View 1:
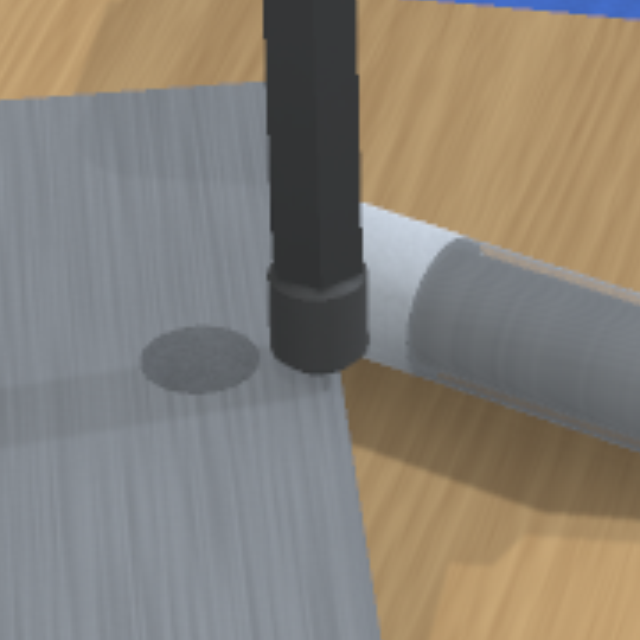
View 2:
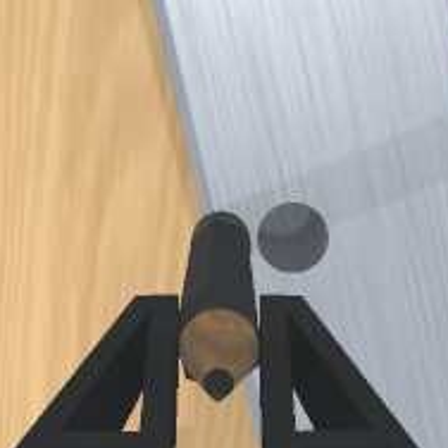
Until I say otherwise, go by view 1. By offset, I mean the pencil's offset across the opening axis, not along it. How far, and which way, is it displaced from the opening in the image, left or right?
10 mm right
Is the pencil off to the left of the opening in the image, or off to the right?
It's off to the right.
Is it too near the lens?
Yes
